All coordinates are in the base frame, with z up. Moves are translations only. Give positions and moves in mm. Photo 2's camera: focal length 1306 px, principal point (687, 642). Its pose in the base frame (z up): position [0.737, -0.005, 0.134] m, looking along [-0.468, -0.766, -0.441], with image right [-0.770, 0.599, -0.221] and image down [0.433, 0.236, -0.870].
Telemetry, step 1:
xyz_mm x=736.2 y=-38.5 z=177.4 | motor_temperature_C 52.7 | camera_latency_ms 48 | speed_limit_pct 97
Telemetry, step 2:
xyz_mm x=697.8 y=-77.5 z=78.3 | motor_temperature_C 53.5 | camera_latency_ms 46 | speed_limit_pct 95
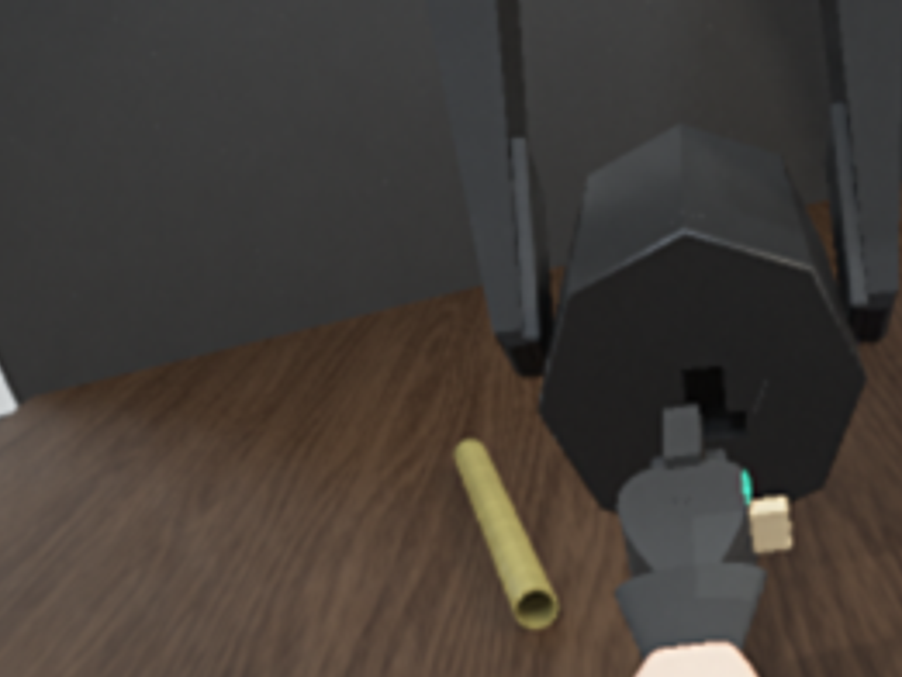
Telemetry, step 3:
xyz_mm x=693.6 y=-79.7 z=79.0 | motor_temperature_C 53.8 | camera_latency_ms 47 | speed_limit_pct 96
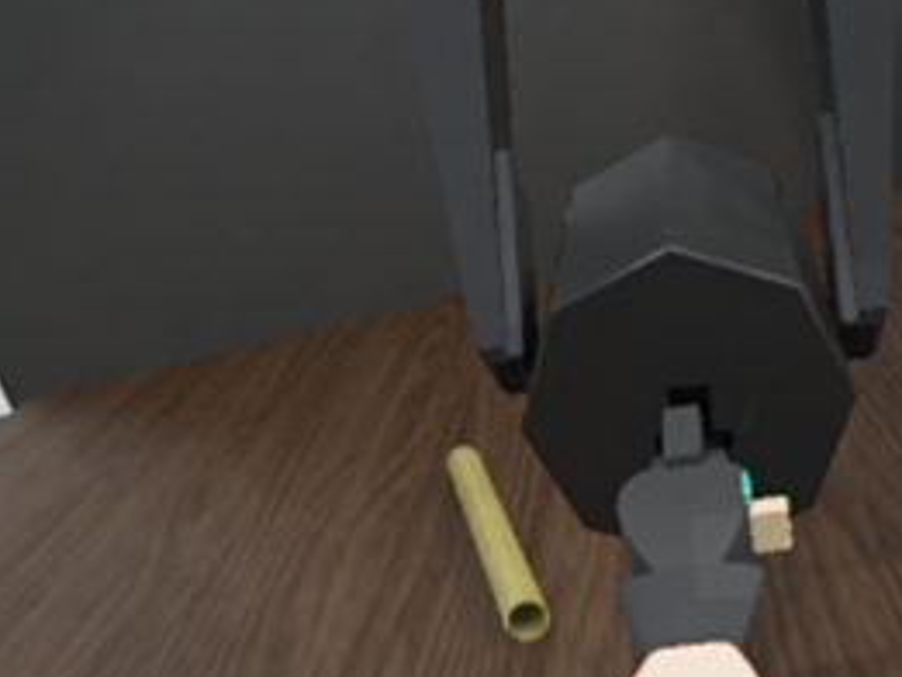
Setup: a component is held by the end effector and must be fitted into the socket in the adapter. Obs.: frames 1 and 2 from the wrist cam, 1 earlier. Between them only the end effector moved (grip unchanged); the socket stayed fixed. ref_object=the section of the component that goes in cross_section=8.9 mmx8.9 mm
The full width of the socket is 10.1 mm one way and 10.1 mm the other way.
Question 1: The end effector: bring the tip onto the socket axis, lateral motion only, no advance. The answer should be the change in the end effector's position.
x=-0.6 y=0.2 z=-1.7

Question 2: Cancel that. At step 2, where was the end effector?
x=697.8 y=-77.5 z=78.3

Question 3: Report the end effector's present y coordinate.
-79.7
